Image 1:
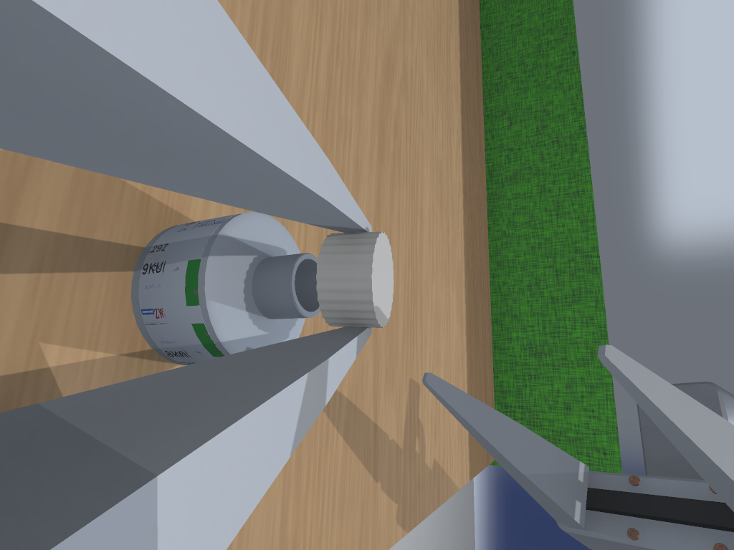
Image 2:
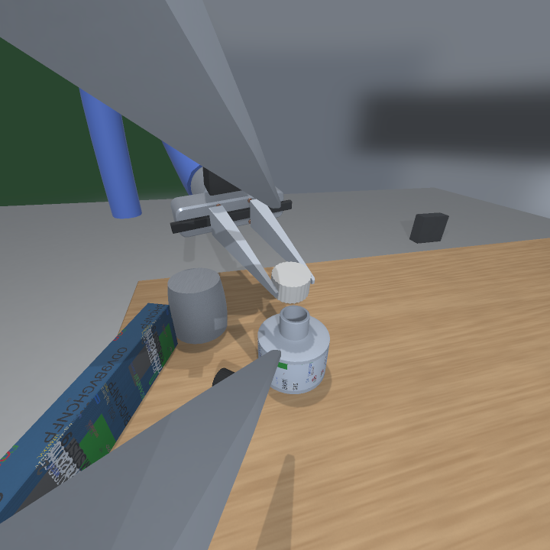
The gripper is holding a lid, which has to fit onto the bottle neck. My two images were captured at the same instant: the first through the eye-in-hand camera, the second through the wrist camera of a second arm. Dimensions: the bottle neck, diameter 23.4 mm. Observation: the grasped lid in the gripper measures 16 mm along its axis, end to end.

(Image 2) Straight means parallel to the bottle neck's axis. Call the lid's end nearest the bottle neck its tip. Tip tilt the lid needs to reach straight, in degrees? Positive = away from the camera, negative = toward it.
-11°

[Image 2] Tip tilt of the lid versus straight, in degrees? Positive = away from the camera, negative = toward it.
+11°

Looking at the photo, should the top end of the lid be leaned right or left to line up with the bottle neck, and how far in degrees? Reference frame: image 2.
Left, 2°

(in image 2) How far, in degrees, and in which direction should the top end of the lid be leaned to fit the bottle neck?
2° to the left

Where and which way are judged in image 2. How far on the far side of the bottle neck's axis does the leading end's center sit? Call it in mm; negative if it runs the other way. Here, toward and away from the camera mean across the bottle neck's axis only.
+9.3

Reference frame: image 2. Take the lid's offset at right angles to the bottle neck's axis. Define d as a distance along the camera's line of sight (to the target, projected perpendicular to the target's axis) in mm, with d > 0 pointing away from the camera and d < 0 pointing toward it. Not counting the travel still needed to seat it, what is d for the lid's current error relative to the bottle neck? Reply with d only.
9.3

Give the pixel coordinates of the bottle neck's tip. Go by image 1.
[310, 285]

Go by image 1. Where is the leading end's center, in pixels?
[333, 279]

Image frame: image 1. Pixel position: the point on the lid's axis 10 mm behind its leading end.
[363, 279]

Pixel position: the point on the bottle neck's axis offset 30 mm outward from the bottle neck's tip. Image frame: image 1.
[387, 279]

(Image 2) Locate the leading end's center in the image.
[289, 289]

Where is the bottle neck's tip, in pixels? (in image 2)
[294, 313]

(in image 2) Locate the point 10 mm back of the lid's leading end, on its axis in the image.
[290, 280]

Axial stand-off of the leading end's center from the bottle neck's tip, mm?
15.9 mm

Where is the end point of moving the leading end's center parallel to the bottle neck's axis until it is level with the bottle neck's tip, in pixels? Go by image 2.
[289, 306]

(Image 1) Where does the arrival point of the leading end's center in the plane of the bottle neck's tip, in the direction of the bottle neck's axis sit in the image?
[292, 283]

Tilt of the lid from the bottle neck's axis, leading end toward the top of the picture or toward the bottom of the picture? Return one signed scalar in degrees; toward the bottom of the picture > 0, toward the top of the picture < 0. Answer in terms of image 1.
-4
